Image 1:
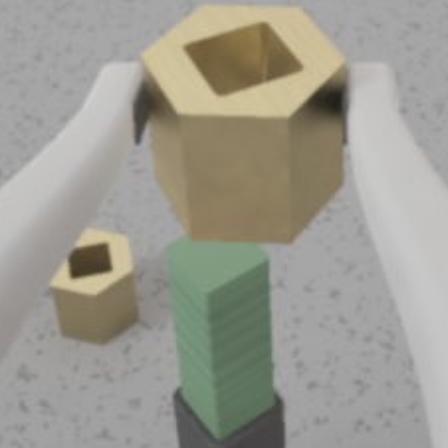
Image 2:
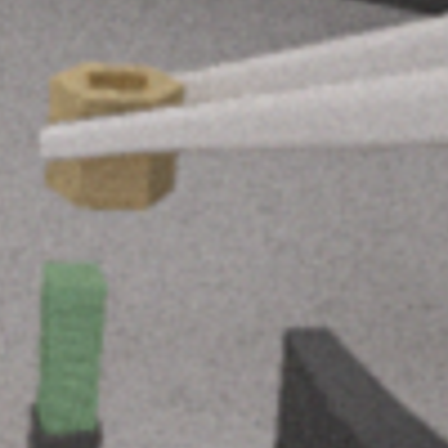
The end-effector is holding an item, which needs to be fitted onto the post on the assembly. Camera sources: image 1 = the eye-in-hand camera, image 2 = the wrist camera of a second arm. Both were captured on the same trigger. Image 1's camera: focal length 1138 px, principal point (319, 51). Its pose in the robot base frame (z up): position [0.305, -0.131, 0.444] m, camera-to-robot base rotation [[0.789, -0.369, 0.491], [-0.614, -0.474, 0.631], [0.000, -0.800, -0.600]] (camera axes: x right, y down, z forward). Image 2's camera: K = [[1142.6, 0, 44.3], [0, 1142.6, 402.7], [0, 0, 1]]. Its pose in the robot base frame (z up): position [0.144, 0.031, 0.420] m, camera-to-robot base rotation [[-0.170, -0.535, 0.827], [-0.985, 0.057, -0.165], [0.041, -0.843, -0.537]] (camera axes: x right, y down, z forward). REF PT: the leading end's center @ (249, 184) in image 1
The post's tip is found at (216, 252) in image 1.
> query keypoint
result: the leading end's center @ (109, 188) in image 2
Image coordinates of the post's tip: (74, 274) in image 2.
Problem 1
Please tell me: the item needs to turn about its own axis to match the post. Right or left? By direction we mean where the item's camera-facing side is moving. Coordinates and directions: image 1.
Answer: right
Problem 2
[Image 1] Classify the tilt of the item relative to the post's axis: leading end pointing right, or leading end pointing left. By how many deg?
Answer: 0 degrees
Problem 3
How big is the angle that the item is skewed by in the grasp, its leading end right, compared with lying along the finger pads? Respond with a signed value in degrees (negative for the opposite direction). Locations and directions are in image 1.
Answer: 0
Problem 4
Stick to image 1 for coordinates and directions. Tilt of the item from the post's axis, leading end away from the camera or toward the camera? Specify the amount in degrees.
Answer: 0 degrees
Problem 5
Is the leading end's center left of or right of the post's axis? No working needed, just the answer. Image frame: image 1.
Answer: right
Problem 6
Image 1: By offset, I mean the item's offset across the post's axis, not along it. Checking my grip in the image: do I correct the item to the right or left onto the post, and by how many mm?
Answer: Left, 5.7 mm
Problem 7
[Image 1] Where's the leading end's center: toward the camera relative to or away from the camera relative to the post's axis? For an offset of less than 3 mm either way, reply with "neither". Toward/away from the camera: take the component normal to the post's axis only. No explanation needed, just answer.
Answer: toward
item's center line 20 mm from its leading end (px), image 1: (243, 78)
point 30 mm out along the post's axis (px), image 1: (205, 109)
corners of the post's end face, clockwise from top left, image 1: (162, 247), (227, 212), (271, 257), (205, 294)
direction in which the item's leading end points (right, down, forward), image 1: [0.00, 0.80, 0.60]
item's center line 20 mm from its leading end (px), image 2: (116, 98)
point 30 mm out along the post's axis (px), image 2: (82, 145)
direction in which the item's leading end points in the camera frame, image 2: [-0.04, 0.84, 0.54]
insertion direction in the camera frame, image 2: [-0.04, 0.84, 0.54]
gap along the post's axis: 19.2 mm
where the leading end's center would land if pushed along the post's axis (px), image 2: (103, 268)
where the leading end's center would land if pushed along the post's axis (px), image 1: (253, 272)
